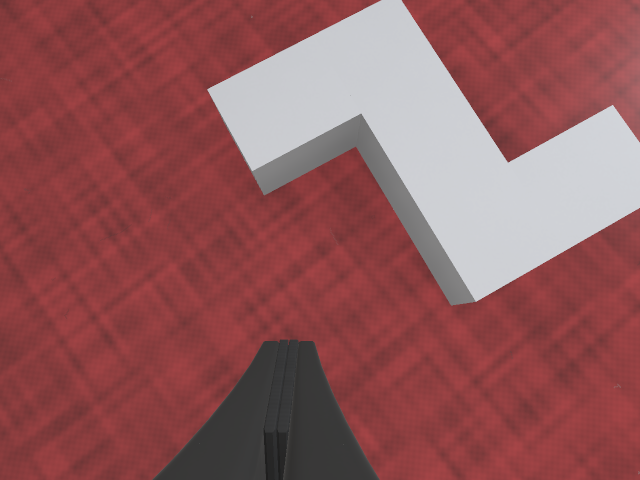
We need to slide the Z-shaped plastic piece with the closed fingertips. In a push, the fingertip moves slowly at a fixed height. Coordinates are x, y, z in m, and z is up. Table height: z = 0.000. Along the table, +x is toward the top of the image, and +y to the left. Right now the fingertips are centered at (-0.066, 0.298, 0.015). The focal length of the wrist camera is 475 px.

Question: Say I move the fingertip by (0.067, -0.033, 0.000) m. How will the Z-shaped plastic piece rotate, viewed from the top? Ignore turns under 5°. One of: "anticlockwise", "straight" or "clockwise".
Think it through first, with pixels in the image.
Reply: The push goes from (289, 366) to (405, 128).
In the image, it goes mostly up.
The center of mass is at (424, 153).
The push's line passes left of the center of mass.
Pushing up, left of the center of mass, turns it clockwise.
Answer: clockwise

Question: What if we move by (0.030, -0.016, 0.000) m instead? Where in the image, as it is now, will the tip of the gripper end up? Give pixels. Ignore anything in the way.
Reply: (349, 254)
